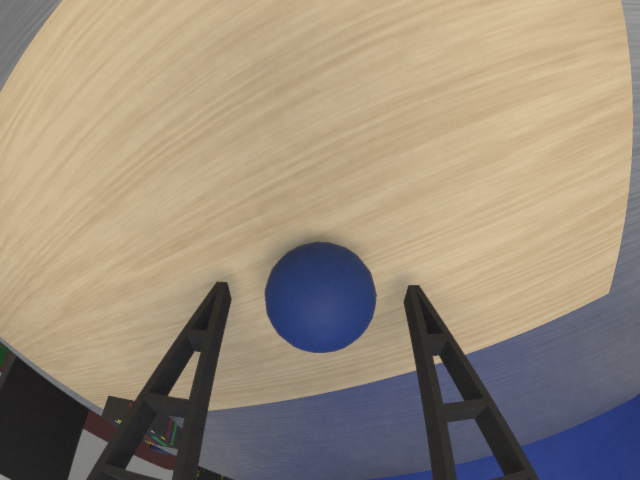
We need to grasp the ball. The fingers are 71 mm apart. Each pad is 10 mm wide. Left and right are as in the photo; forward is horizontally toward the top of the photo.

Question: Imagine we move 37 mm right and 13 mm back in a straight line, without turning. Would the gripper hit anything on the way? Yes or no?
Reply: Yes
